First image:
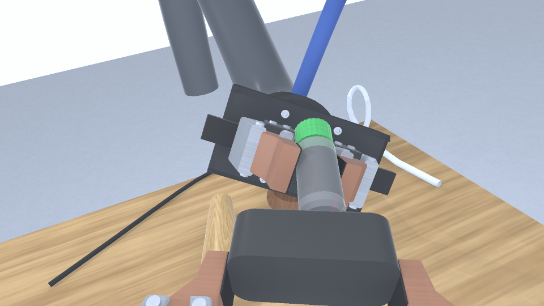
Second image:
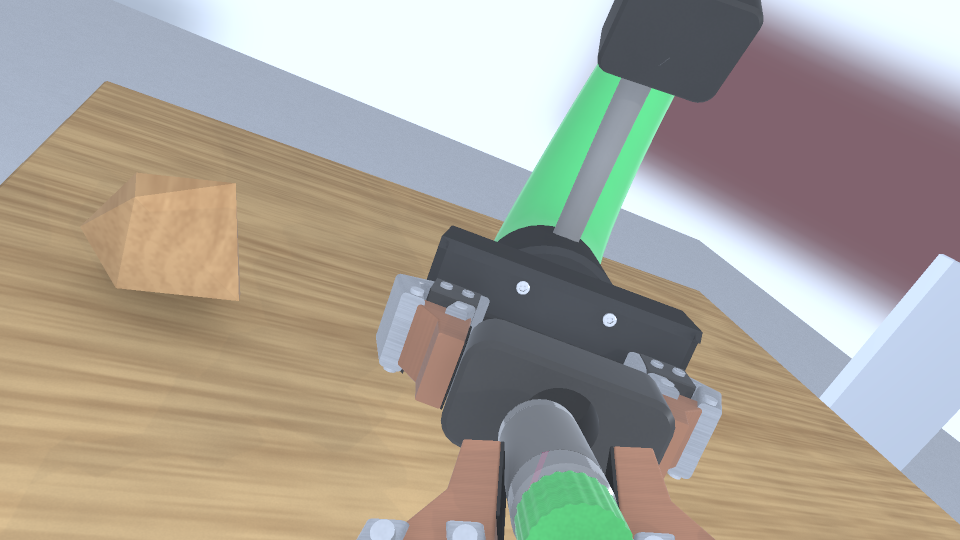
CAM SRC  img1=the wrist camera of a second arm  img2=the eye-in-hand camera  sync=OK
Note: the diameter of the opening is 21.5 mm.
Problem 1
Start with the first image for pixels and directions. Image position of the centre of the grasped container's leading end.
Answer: [322, 216]
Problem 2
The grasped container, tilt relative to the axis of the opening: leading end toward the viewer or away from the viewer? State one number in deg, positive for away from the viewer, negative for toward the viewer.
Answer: 7
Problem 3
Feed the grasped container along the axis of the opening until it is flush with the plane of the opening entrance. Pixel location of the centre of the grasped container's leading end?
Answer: [323, 233]
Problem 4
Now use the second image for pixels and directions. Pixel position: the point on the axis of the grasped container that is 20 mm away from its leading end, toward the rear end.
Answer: [549, 470]
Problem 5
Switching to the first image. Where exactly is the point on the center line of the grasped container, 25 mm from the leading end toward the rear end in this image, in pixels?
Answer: [317, 171]
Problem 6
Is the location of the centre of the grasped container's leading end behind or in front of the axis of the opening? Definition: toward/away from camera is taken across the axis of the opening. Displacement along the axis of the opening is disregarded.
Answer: behind
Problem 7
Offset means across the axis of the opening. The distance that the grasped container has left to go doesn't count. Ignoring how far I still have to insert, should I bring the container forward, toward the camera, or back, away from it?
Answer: I should bring it forward.
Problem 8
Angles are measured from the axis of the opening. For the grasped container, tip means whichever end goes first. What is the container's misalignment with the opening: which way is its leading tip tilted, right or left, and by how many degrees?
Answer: Right, 4 degrees
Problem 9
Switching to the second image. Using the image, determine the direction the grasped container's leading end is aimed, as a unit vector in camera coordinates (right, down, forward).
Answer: [-0.03, -0.11, 0.99]
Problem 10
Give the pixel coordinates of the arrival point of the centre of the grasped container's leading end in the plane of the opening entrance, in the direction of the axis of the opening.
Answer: [537, 419]
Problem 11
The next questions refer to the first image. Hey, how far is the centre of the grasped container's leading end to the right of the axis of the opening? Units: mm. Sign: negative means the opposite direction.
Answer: 5.9
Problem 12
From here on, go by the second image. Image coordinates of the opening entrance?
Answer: [558, 425]
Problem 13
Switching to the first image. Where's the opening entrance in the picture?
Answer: [309, 232]
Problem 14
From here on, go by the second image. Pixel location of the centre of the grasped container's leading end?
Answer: [537, 435]
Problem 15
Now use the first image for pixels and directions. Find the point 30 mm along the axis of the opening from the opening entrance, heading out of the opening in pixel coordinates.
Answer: [309, 180]
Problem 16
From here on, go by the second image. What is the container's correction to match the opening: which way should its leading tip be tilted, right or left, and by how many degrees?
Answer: Right, 7 degrees
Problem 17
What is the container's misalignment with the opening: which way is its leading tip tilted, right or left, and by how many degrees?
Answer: Left, 7 degrees
